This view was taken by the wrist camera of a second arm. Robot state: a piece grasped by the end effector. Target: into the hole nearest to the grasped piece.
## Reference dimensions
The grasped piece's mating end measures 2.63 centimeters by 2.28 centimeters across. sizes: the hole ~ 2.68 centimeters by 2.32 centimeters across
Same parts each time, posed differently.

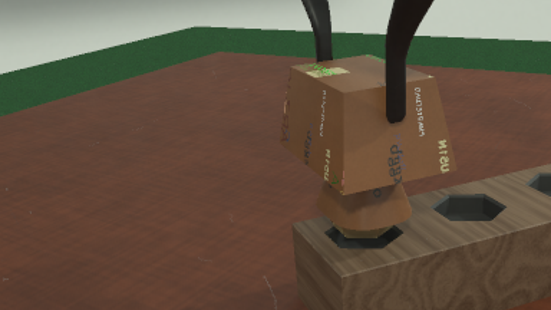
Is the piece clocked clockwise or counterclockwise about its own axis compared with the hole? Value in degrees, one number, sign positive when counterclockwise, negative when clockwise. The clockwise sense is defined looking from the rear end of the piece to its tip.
0
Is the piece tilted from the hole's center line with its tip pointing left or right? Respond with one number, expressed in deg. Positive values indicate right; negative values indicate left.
0
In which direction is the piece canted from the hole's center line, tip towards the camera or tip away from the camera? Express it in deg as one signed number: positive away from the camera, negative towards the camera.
0
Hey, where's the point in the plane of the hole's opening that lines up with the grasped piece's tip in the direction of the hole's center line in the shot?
[363, 232]
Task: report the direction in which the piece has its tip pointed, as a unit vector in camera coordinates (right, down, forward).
[0.07, 0.89, 0.44]

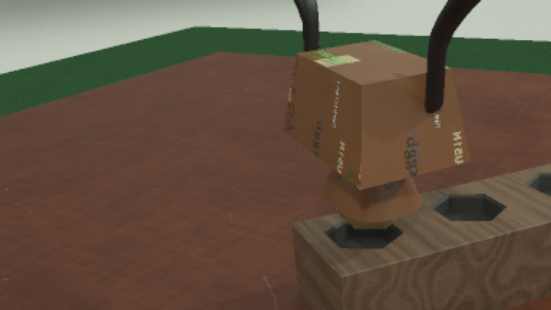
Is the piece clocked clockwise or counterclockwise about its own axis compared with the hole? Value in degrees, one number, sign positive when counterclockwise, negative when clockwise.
+3
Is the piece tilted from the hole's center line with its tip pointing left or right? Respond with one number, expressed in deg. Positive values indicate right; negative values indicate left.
-1
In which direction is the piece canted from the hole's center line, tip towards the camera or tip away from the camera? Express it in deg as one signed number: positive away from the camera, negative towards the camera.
+3
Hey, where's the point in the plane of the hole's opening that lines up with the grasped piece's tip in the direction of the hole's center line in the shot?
[370, 233]
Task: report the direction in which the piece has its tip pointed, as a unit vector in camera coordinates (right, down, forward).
[0.05, 0.87, 0.49]

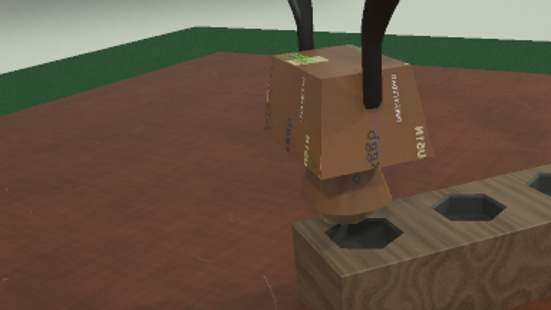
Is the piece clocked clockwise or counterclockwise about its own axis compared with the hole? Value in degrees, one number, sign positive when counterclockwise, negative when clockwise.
0
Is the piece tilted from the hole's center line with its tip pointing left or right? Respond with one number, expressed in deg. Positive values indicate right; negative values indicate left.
0
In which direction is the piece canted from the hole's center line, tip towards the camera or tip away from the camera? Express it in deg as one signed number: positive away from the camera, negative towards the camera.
0
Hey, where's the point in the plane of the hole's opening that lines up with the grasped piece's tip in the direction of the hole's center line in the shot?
[345, 226]
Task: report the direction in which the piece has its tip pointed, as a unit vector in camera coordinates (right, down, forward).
[0.07, 0.89, 0.44]

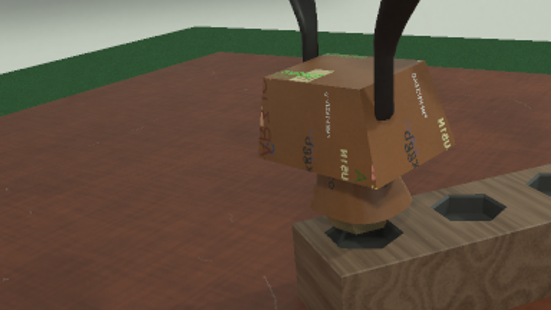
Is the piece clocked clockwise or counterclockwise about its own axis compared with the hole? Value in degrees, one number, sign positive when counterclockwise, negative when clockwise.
+21
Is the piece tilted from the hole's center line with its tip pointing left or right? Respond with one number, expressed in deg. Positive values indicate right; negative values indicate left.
+5
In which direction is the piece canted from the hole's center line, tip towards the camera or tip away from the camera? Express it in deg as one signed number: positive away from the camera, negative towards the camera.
+2
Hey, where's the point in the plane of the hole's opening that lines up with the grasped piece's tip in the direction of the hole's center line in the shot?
[362, 228]
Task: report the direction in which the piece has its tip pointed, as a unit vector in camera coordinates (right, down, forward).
[0.16, 0.87, 0.46]

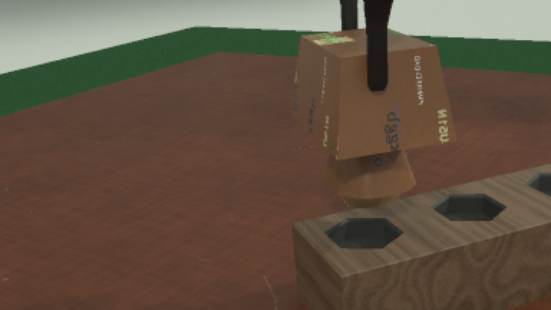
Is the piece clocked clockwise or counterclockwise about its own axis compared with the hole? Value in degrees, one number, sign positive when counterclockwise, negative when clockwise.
-6
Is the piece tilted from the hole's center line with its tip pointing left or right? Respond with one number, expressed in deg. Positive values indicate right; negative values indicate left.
0
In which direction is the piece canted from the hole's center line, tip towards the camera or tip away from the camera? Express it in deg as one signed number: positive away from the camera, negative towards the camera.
0
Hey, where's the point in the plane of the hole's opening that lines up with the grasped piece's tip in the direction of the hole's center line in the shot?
[369, 225]
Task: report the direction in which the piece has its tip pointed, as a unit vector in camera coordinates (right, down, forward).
[0.07, 0.89, 0.44]

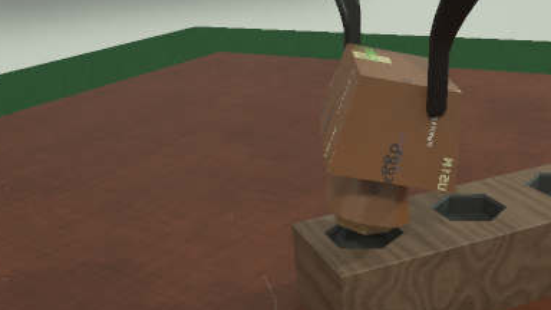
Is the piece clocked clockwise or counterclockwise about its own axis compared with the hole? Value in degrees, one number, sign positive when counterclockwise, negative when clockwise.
-20
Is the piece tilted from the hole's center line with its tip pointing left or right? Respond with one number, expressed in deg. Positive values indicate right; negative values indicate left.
-14
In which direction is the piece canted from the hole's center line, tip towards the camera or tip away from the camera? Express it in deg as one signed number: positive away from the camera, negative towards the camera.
0
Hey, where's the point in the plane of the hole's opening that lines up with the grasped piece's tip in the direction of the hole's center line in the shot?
[362, 236]
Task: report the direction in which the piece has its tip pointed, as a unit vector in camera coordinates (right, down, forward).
[-0.18, 0.87, 0.45]

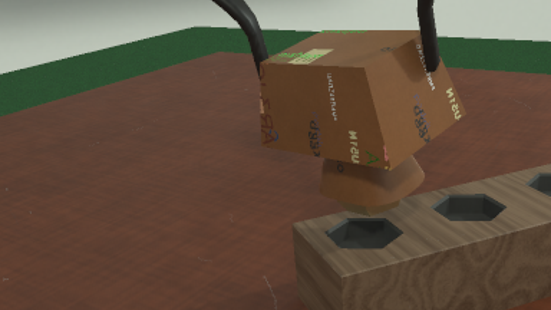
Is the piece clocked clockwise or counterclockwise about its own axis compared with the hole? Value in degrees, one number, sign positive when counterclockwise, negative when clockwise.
+23
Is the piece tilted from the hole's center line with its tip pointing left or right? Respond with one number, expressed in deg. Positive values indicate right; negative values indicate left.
+10
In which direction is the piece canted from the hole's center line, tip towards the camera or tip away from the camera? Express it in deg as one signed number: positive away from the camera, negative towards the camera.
+5
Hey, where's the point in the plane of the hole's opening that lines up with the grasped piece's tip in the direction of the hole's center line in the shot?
[375, 232]
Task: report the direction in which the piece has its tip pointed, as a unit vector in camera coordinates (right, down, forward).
[0.24, 0.83, 0.50]

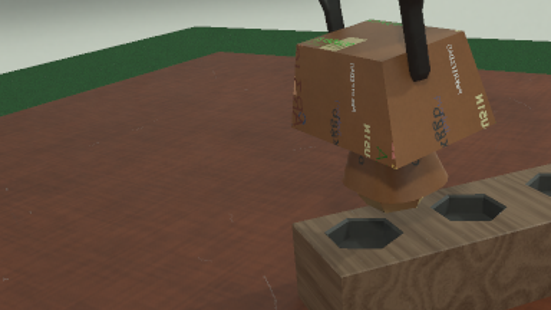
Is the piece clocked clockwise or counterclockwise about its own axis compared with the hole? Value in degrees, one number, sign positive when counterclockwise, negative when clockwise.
+11
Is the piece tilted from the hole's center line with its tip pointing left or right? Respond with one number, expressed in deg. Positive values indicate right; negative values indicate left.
+6
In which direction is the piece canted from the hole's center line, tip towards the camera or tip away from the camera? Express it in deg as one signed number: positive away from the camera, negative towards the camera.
+4
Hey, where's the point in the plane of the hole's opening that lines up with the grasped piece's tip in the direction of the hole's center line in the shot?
[396, 234]
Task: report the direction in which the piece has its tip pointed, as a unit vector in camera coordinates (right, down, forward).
[0.18, 0.85, 0.49]
